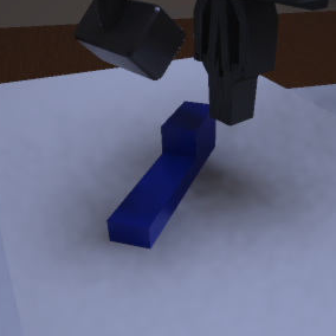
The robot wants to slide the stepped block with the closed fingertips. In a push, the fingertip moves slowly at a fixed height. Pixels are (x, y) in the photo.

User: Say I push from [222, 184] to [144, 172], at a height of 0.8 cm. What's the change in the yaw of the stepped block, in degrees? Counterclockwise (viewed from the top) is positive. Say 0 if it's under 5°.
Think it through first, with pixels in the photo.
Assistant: In the photo, it goes mostly left.
The center of mass is at [177, 159]. Projected to the push's height, it's at [178, 166].
The push's line passes below the center of mass.
Pushing left, below the center of mass, turns it clockwise.
Answer: -35
